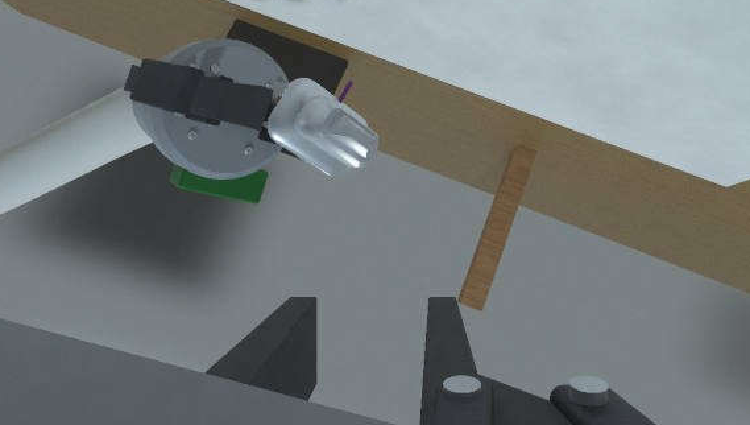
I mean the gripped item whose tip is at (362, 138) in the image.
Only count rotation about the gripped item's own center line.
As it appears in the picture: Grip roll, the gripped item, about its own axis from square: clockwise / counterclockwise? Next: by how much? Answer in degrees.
Clockwise, 15 degrees
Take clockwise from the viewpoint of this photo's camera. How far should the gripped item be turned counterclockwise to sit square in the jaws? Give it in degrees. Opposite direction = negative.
15
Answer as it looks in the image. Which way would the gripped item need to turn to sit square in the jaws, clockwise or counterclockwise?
Counterclockwise
